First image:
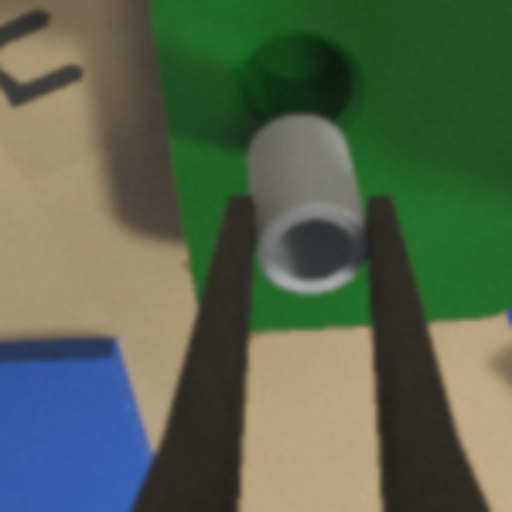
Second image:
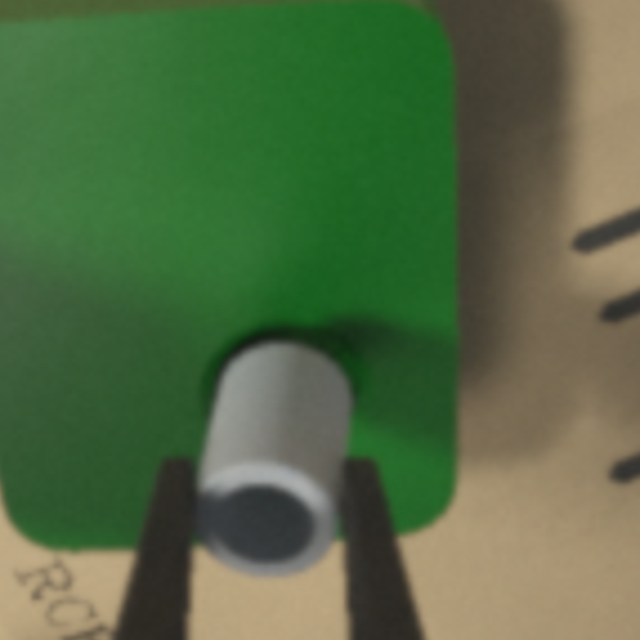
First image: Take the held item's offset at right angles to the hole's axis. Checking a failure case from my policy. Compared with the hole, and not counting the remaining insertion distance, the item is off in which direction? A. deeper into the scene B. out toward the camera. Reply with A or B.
A

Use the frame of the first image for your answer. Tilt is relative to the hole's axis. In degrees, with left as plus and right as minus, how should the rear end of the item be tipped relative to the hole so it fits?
+6°
